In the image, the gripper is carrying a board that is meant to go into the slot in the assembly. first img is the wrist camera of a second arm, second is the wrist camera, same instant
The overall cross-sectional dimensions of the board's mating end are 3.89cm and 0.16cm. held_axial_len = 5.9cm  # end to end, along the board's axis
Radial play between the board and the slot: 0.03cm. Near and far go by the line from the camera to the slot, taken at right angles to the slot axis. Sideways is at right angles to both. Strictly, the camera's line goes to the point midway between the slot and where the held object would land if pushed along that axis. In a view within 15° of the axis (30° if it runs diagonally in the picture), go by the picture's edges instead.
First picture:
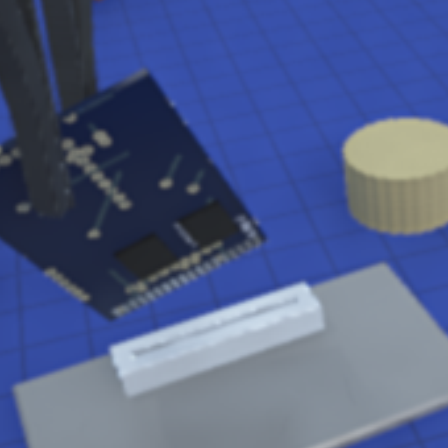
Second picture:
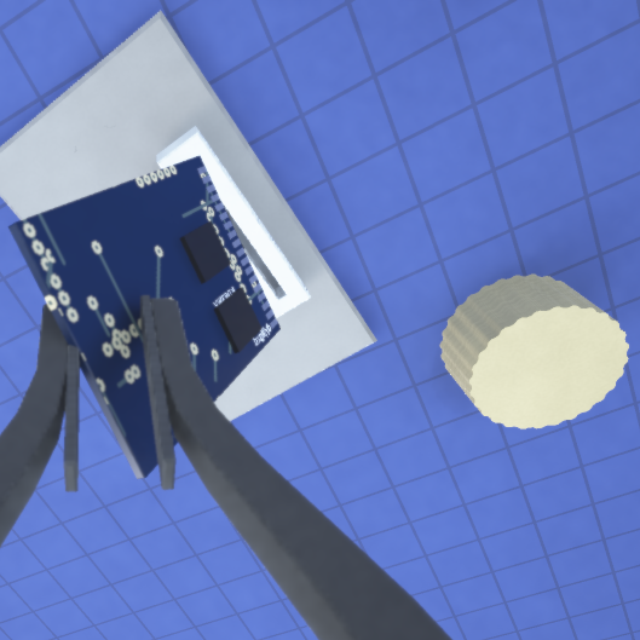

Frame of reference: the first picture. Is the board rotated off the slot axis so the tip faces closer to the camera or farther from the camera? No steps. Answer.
farther

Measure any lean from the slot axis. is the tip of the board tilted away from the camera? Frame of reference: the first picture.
yes

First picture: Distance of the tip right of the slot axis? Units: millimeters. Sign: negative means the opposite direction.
-4

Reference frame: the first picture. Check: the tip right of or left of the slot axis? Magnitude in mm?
left, 4 mm

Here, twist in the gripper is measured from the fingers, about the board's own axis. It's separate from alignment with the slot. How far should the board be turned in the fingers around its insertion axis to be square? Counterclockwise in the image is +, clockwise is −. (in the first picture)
-30°

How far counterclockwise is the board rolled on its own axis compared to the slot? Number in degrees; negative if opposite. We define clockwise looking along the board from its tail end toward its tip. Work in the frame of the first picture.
-5

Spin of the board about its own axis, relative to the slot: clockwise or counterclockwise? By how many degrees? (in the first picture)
clockwise, 5°

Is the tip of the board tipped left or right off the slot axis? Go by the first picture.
right

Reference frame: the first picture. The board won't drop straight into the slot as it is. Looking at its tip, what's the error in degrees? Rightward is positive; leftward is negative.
+16°
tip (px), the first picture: (188, 279)
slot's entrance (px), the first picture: (216, 325)
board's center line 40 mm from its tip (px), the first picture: (98, 187)
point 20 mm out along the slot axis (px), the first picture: (200, 255)
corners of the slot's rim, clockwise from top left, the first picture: (131, 351), (294, 296), (298, 301), (134, 356)
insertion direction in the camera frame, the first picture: [0.05, 0.73, 0.68]
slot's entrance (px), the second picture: (237, 233)
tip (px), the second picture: (238, 244)
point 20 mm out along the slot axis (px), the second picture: (251, 268)
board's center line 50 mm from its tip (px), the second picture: (111, 331)
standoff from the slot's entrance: 15 mm
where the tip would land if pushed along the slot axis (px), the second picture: (229, 220)
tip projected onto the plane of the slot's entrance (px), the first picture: (201, 330)

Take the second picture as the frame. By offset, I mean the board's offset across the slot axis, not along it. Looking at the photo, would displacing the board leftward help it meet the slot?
No
